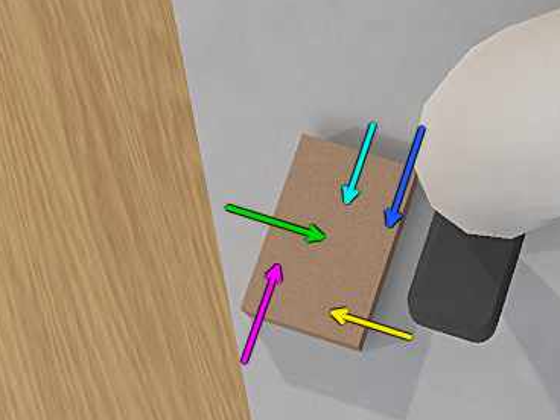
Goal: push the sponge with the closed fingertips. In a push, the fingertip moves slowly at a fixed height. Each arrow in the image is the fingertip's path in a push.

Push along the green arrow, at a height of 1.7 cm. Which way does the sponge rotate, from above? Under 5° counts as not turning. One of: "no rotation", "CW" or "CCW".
no rotation
